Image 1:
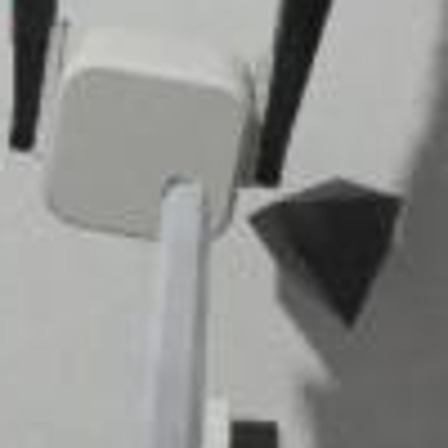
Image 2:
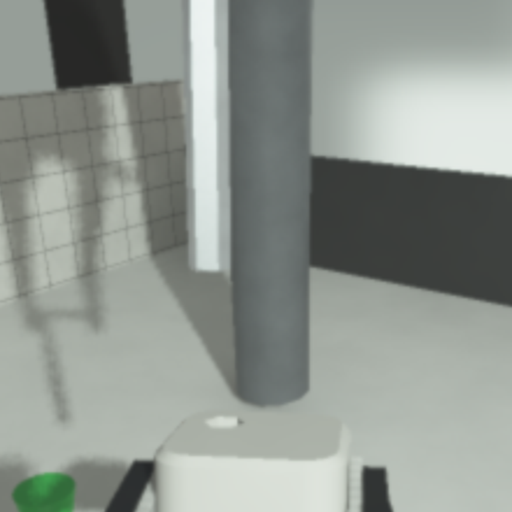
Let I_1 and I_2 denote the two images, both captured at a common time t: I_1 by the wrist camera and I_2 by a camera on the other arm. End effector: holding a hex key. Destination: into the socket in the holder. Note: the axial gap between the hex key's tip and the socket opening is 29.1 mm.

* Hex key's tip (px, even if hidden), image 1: (187, 199)
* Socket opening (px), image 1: (182, 196)
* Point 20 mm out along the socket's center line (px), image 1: (176, 250)
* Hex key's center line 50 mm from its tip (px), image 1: (174, 366)
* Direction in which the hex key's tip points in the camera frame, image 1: [0.09, -0.38, 0.92]
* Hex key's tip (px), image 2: (209, 269)
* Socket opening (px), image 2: (224, 422)
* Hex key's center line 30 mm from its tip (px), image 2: (206, 69)
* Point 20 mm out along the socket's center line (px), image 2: (223, 315)
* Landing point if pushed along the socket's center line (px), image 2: (211, 442)
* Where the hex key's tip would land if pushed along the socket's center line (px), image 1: (194, 125)
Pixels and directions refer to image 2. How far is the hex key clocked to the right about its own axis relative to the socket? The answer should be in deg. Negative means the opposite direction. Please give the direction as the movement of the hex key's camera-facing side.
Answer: 5
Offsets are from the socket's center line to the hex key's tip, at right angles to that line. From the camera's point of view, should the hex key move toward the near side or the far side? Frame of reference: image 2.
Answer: Toward the far side.
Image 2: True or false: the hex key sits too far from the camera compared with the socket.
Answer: False
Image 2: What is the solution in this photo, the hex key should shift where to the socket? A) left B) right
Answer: B
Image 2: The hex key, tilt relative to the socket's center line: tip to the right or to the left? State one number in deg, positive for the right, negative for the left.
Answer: 0
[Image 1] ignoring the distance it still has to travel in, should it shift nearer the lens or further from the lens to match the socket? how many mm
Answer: further from the lens, 12.6 mm
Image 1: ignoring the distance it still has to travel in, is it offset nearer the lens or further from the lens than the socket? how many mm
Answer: nearer the lens, 12.6 mm
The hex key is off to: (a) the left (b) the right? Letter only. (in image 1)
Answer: b
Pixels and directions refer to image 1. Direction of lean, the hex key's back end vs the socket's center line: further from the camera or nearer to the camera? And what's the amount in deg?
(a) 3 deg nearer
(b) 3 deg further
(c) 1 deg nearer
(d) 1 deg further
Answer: a
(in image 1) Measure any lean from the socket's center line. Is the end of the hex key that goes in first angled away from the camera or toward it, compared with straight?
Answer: away
